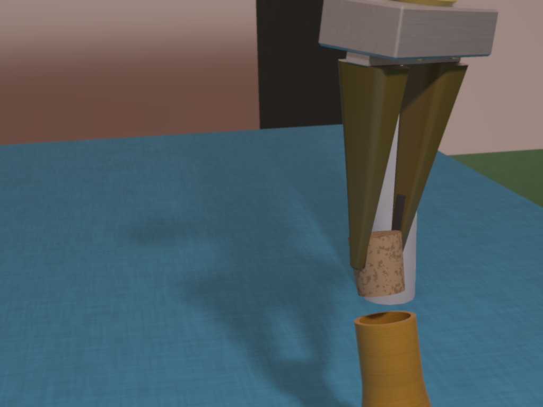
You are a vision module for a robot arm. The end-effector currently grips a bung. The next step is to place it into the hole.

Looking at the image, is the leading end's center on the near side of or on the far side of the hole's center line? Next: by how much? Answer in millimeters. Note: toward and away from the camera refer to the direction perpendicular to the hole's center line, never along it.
Unclear from this view: probably between 3 mm to the near side and 9 mm to the far side. A closer look or another angle would help.

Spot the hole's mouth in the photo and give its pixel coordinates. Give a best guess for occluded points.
(384, 317)

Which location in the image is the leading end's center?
(381, 291)

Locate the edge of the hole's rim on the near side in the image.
(385, 323)

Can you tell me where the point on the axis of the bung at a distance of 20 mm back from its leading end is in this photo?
(377, 257)

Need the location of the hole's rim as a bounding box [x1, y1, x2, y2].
[359, 311, 410, 324]

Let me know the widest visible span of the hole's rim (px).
52 px

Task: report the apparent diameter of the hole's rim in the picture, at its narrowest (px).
11 px

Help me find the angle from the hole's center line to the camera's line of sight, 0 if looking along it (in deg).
77.5 deg

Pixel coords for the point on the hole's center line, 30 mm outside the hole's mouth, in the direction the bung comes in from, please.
(378, 267)

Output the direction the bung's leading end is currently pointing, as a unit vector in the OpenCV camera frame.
[0.13, 0.99, 0.07]

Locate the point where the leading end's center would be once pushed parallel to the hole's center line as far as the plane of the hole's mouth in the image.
(384, 317)

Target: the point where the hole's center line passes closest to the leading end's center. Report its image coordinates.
(381, 291)

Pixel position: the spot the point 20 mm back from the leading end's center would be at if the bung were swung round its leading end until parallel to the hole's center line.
(377, 257)
